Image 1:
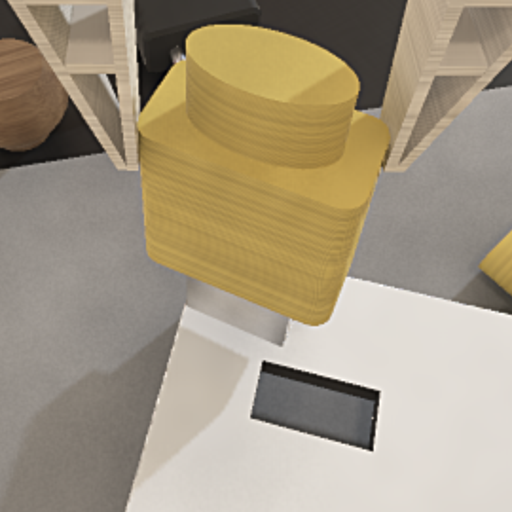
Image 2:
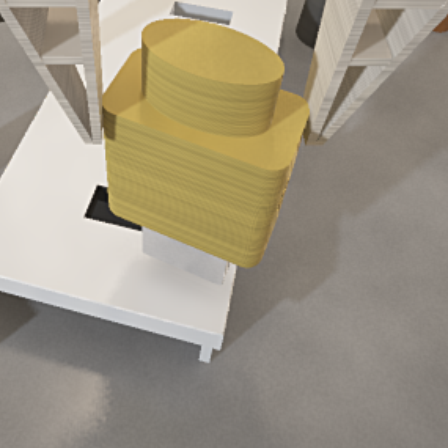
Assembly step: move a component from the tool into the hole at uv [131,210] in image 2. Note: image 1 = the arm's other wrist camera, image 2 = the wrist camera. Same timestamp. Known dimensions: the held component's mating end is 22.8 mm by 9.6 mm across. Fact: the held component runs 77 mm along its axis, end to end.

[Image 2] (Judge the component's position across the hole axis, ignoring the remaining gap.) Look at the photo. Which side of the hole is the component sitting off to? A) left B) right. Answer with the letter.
B
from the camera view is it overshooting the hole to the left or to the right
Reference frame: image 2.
to the right
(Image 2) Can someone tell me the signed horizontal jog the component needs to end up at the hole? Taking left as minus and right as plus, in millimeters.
-16.6 mm
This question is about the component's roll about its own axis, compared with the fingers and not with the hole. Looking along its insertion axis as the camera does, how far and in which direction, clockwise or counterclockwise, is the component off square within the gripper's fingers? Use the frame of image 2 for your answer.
It's 25° clockwise off square in the fingers.
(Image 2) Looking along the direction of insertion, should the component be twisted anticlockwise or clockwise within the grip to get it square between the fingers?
anticlockwise
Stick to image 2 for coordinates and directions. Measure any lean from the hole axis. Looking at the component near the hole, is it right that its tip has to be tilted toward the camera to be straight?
Yes
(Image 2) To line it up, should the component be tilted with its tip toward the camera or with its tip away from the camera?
Tilt it 5° with its tip toward the camera.
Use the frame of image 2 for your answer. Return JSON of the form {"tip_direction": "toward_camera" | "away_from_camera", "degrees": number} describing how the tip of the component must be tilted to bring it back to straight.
{"tip_direction": "toward_camera", "degrees": 5}
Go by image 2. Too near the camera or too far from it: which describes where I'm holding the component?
Too near the camera.
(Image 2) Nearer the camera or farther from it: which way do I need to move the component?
Farther from it.
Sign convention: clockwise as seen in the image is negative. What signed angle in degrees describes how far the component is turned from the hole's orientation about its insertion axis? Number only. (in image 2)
-10
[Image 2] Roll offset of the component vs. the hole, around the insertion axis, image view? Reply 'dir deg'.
cw 10
